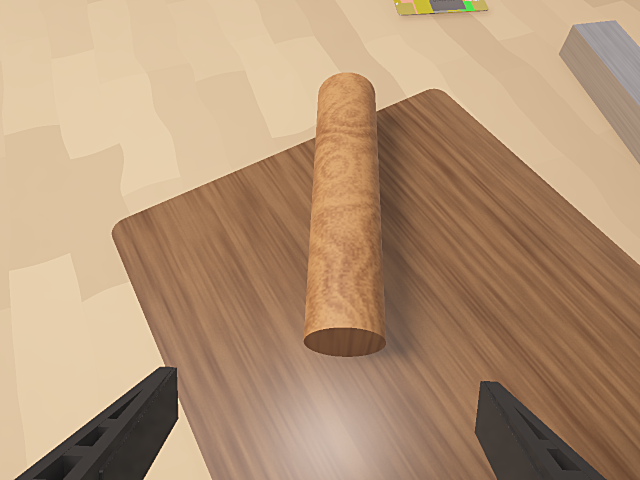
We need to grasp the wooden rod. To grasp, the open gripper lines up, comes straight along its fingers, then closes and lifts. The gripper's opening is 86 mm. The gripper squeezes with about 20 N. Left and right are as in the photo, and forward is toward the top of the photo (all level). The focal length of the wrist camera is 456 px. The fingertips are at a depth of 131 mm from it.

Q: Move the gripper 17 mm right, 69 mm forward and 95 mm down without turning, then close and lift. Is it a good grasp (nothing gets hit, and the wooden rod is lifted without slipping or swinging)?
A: Yes.
